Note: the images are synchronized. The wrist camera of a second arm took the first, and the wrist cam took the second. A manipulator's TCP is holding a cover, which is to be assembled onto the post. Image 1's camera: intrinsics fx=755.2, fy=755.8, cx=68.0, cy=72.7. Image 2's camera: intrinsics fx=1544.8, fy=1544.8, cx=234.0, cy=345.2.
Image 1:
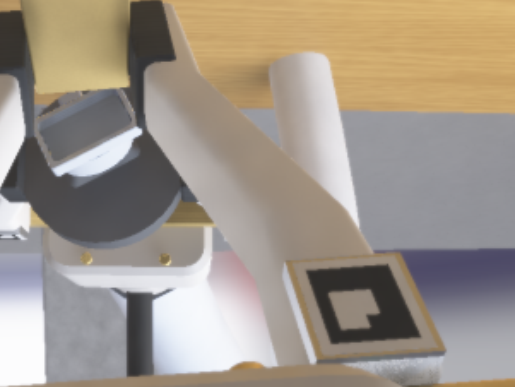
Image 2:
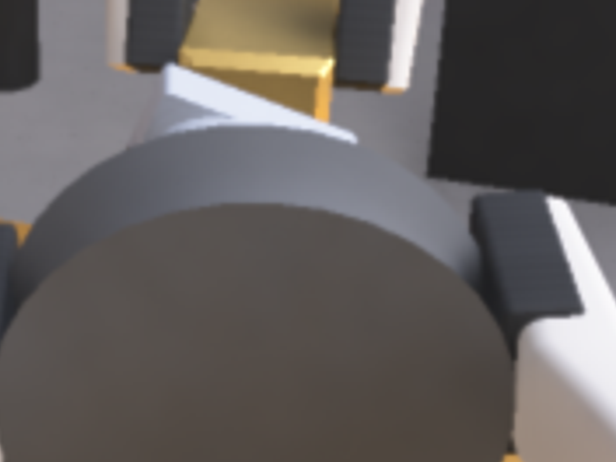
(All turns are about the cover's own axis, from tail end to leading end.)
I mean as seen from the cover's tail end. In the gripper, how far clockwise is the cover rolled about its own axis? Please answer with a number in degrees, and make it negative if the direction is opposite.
27.0
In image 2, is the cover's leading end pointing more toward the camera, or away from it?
away
